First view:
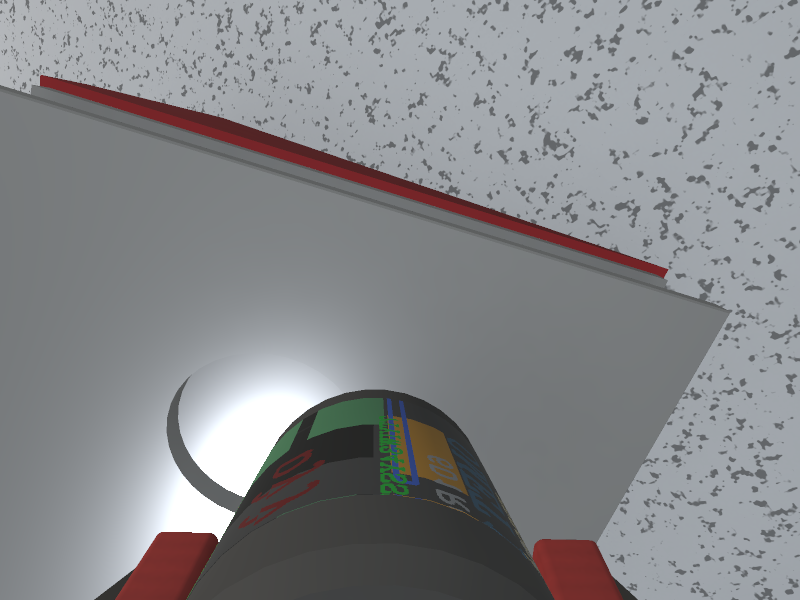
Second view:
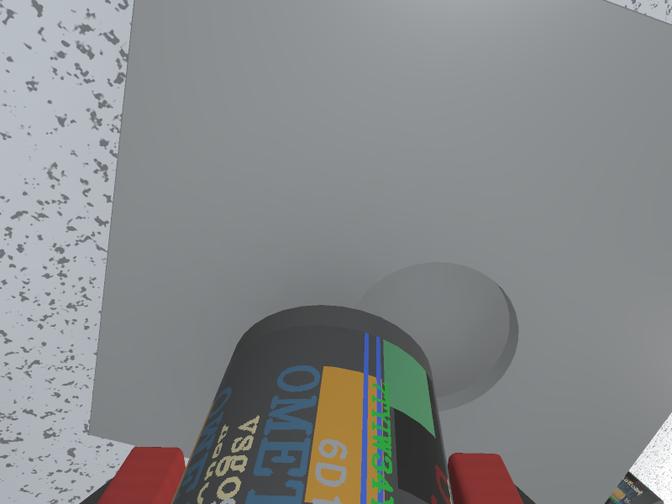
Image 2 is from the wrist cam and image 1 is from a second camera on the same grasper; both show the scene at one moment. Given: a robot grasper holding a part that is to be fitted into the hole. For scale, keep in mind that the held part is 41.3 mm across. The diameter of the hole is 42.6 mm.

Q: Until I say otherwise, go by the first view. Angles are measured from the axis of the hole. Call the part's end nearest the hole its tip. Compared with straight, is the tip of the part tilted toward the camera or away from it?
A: The tip is tilted 15° away from the camera.
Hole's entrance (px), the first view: (265, 442)
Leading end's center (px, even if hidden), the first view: (373, 494)
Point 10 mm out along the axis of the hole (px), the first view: (250, 474)
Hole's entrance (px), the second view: (430, 342)
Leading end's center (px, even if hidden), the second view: (331, 373)
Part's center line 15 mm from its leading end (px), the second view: (323, 441)
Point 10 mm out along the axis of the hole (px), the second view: (441, 367)
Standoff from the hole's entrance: 1.37 cm
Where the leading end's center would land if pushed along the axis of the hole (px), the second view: (332, 338)
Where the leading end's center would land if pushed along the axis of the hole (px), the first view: (377, 447)

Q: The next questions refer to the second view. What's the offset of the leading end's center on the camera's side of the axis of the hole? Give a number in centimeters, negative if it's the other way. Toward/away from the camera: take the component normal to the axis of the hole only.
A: 0.59

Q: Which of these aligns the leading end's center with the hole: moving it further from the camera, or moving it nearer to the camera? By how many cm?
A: 0.59 cm further
